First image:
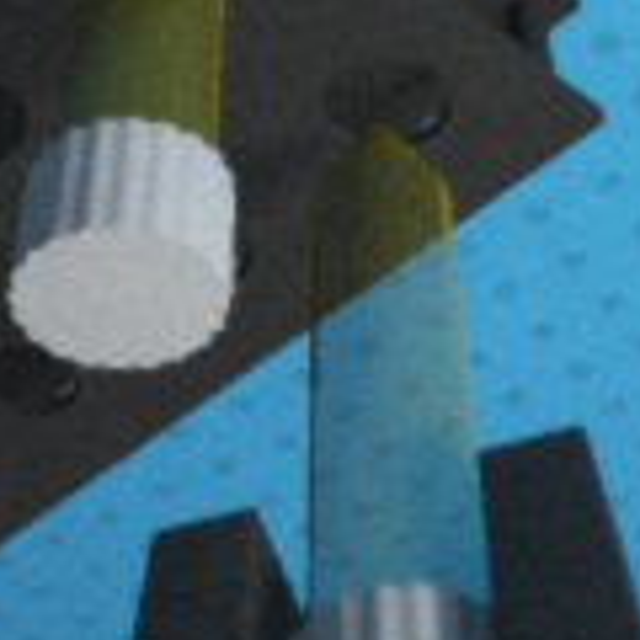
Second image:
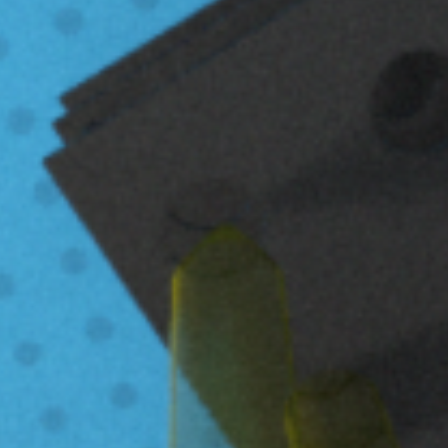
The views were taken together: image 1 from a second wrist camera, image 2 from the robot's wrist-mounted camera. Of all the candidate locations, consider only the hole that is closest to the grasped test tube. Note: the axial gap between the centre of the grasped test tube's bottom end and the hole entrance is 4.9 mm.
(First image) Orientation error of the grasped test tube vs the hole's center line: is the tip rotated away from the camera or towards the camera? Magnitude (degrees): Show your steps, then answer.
If it were straight, the grasped test tube would be seen about 46° from end-on
It's seen about 33° from end-on
Its tail end leans 46 - 33 = 13° towards the camera, so its tip points away from the camera
Final answer: 13° away
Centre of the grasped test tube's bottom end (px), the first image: [377, 140]
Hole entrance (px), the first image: [386, 105]
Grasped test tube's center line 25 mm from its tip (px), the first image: [384, 267]
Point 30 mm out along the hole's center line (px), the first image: [398, 298]
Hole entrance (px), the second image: [214, 228]
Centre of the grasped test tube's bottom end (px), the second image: [226, 234]
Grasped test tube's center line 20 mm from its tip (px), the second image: [229, 313]
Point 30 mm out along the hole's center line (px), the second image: [227, 304]
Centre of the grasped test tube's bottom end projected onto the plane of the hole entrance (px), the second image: [224, 224]
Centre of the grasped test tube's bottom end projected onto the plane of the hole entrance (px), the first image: [376, 111]
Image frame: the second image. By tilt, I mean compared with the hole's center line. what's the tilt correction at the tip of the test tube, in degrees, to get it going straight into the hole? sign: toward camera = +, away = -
-12°
